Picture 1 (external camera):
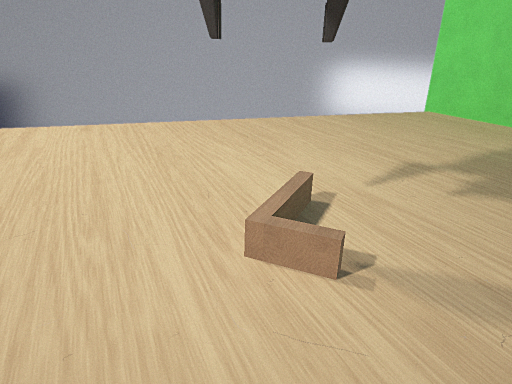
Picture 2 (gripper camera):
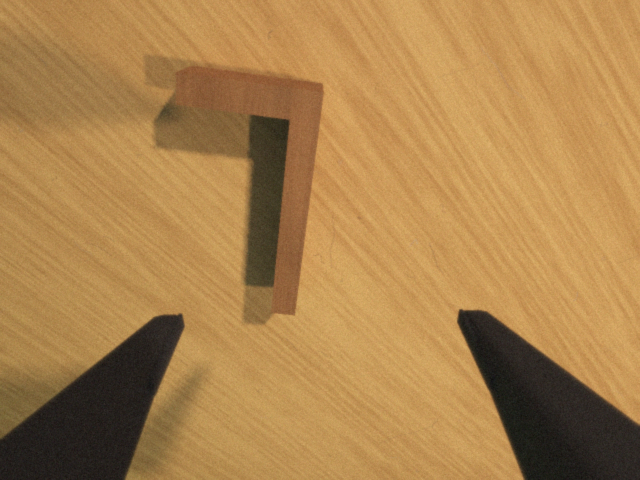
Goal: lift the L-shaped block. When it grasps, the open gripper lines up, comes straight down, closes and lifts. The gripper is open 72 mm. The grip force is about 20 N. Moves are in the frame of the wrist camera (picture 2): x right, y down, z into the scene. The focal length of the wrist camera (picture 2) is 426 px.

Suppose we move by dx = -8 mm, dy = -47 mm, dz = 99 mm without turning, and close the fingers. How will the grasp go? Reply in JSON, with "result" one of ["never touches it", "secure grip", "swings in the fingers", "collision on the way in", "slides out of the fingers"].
{"result": "never touches it"}

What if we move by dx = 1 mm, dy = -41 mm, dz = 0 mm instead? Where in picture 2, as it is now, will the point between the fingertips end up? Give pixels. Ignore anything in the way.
[324, 162]

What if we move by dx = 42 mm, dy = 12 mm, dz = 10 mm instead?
[465, 352]

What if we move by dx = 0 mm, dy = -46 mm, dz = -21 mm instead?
[321, 121]

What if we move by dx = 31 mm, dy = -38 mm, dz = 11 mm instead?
[426, 178]

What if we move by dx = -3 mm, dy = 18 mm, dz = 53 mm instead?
[313, 339]

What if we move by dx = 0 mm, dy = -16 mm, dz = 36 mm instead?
[320, 252]

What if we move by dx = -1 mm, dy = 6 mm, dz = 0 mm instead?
[317, 340]

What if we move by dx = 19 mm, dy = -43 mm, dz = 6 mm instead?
[387, 159]
